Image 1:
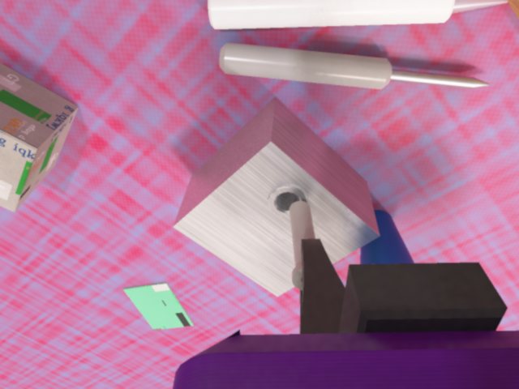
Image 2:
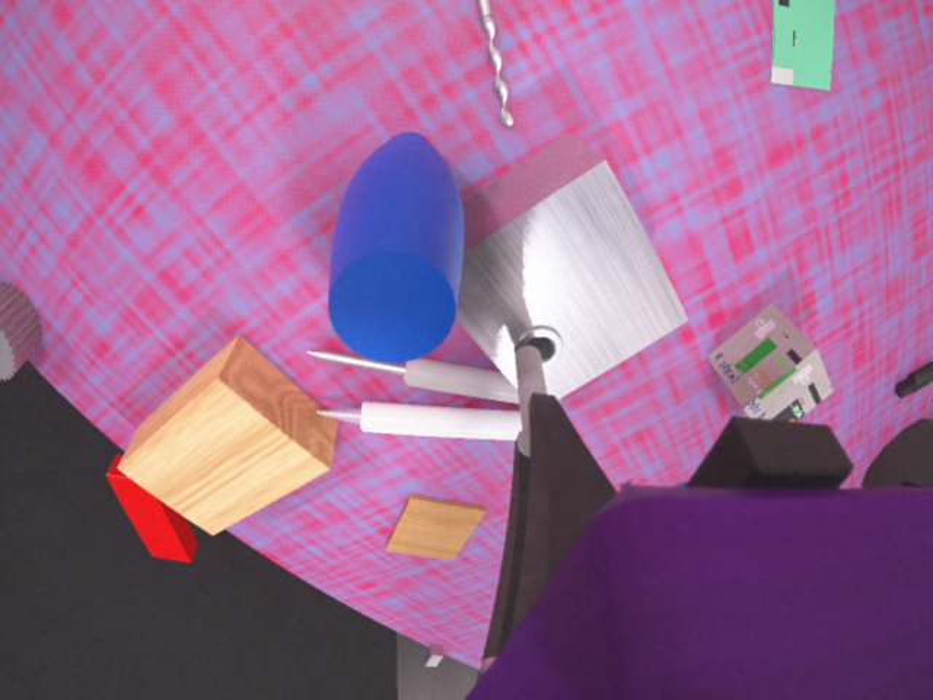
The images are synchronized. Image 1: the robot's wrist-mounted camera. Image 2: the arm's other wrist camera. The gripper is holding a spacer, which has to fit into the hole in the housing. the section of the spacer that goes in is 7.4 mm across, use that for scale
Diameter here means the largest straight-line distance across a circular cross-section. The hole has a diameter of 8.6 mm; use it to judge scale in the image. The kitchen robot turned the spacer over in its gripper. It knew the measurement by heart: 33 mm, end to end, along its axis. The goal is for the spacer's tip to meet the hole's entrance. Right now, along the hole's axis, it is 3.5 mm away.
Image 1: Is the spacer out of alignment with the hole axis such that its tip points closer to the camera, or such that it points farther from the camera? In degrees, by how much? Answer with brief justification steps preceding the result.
If it were straight, the spacer would be seen about 40° from end-on
It's seen about 38° from end-on
Its tail end leans 40 - 38 = 2° closer to the camera, so its tip points farther from the camera
Final answer: 2 deg farther

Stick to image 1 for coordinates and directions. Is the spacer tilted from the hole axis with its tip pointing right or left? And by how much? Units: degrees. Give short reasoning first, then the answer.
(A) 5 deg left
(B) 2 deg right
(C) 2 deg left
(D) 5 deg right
Tip at (299, 209)
10 mm back along its center line: (302, 227)
If it were straight, that would be at (299, 228)
The difference has a component of 2.4 px right
At about 3.04 px/mm, that's 2.4 / 3.04 = 0.8 mm
Its tail end leans asin(0.8 / 10) = 5° that way, so its tip points left
Final answer: A

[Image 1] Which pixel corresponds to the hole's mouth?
(287, 202)

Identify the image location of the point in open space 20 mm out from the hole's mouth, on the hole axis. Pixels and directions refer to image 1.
(286, 242)

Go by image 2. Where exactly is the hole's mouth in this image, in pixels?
(539, 350)

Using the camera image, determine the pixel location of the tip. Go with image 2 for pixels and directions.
(527, 356)

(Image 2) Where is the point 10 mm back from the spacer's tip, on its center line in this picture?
(530, 380)

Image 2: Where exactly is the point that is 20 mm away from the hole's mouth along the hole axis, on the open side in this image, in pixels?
(554, 395)

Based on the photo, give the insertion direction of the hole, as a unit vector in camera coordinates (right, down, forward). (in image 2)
[-0.09, -0.55, 0.83]

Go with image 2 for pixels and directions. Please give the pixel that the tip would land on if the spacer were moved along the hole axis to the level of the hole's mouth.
(525, 349)

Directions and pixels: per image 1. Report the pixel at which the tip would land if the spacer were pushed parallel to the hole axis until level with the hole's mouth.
(299, 203)
